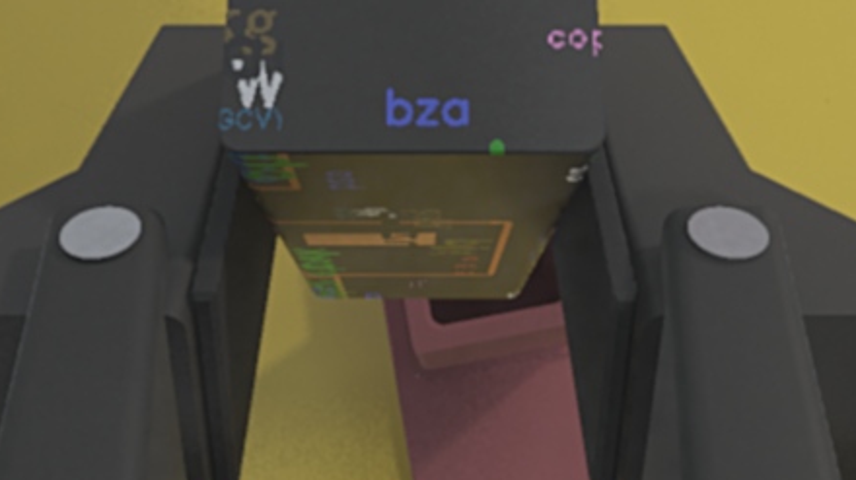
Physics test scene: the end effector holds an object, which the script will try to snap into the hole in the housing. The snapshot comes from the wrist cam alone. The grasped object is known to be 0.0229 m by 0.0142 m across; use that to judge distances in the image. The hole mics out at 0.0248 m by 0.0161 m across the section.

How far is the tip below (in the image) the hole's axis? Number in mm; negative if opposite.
10.3
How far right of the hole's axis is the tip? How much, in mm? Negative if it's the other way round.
-9.9
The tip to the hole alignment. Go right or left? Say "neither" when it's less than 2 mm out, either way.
right
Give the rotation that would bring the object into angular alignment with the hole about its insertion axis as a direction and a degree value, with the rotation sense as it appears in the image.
anticlockwise 10 deg
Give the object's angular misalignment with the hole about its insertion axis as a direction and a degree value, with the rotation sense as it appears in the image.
clockwise 10 deg
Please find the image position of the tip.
(416, 233)
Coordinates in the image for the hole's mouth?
(491, 269)
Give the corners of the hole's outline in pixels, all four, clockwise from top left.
(416, 238), (547, 213), (567, 300), (432, 326)
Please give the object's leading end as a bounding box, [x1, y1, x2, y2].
[310, 169, 521, 298]
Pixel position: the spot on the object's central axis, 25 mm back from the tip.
(415, 182)
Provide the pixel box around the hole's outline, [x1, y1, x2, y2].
[416, 213, 567, 326]
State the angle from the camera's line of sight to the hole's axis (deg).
9
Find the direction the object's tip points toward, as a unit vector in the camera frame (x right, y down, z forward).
[0.01, 0.36, 0.93]
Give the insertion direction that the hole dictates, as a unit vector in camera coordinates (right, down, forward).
[0.04, 0.37, 0.93]
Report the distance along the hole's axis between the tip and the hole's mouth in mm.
Unclear from nearly end-on: about 77 to 100 mm. A look from the side would settle it.
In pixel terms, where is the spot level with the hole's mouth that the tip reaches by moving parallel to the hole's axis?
(436, 327)
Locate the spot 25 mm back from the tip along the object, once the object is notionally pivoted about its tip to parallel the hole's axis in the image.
(404, 179)
